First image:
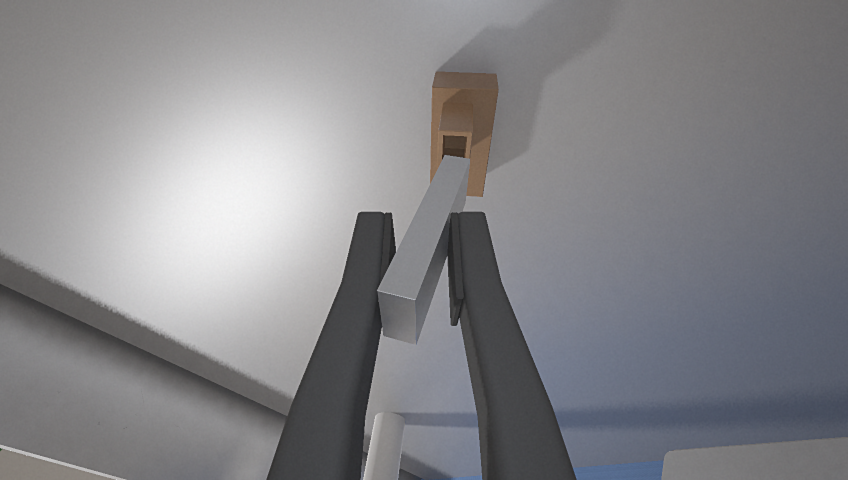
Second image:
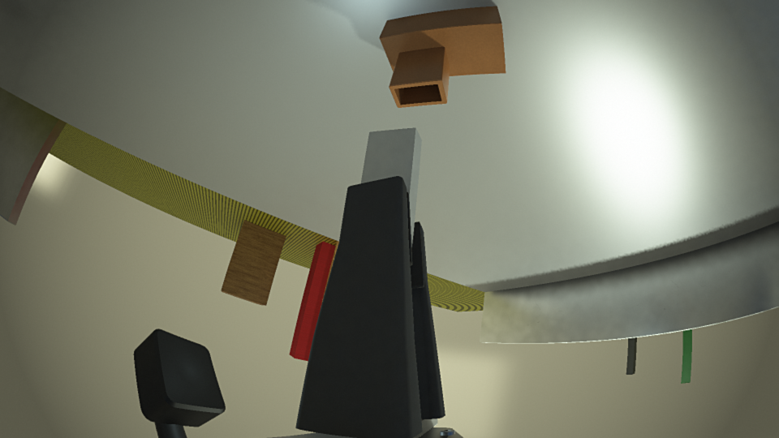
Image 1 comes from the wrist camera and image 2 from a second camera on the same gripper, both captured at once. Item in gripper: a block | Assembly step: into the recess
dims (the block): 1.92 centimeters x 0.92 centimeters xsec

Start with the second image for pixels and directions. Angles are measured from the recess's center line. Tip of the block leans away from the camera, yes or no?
No

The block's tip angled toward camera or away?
toward
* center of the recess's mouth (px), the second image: [418, 94]
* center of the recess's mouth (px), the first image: [453, 157]
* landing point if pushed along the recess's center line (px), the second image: [405, 93]
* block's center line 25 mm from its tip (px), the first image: [438, 221]
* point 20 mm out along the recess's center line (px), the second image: [412, 125]
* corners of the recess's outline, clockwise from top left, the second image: [394, 89], [437, 84], [442, 101], [400, 105]

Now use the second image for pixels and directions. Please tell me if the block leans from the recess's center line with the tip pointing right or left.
left

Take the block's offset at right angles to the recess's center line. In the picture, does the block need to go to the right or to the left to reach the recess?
It needs to go to the right.
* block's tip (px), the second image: [395, 135]
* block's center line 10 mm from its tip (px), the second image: [393, 157]
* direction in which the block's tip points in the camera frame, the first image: [0.29, -0.65, 0.70]

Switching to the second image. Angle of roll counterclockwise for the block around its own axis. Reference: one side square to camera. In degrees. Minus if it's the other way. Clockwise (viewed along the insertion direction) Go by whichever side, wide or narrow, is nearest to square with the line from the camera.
+22
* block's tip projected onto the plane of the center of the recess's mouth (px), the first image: [457, 145]

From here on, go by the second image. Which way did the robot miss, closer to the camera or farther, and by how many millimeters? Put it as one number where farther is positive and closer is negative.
+1.0 mm

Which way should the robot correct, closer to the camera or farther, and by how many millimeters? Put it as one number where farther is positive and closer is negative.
-1.0 mm
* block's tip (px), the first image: [455, 179]
